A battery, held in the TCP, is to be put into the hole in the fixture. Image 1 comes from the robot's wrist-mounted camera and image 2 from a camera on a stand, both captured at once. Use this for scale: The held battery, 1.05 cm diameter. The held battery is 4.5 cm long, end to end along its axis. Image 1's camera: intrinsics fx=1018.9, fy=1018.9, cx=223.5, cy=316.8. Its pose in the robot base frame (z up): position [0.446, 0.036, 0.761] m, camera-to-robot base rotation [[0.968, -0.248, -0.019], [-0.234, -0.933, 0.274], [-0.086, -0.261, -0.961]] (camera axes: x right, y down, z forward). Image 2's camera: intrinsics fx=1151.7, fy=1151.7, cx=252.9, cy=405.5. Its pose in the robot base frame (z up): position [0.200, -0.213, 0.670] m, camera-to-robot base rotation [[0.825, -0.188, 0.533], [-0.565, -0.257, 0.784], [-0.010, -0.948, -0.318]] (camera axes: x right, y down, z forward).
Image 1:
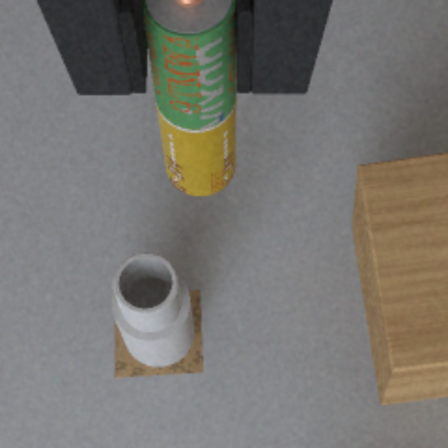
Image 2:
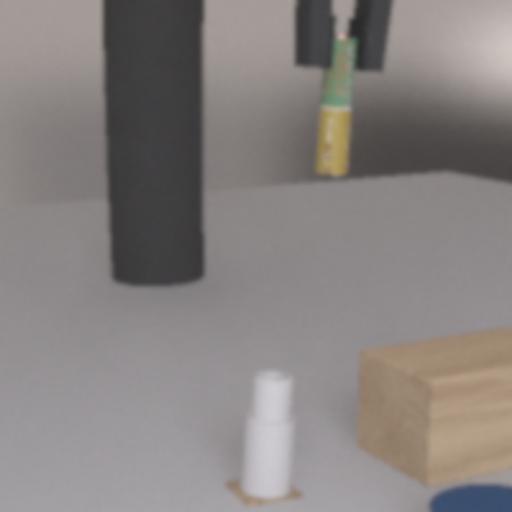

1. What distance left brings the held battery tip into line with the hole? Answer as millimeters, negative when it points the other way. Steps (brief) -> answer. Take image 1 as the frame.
Leading end at [200, 164], hole at [145, 282]
Gap along the axis ≈ 72.0 mm
Pushed straight in, it lands at [210, 300]
Its miss has a component of 60.9 px right
Scale that way ≈ 4.59 px/mm
Offset = 60.9 / 4.59 = 13.3 mm
Final answer: 13.3
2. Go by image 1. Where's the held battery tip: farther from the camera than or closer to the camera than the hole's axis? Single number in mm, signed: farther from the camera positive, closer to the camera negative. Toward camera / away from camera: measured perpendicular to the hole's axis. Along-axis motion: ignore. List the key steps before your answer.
Image 1: leading end at [200, 164], hole at [145, 282]
Image 2: leading end at [330, 173], hole at [273, 375]
Let g be the gap along the axis, d the offset away from image 1's camera, and s the offset to the right in image 1
s ≈ 13.3 mm
In image 1 it looks 14.8 mm out along the axis: 0.31 g + 0.95 d - 0.09 s = 14.8
In image 2 it looks 70.0 mm out along the axis: 0.97 g + 0.22 d + 0.14 s = 70.0
Solving: g = 71.7 mm, d = -6.6 mm
Final answer: -6.6
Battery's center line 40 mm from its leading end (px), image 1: [190, 14]
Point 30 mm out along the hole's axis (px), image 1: [132, 235]
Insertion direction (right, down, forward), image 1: [0.01, 0.27, 0.96]
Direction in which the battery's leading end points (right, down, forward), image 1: [0.01, 0.28, 0.96]
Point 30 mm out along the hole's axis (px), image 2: [279, 293]
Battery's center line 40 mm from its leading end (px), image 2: [339, 50]
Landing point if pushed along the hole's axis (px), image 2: [314, 377]
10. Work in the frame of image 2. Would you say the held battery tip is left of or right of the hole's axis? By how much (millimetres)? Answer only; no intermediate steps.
Right, 14.6 mm
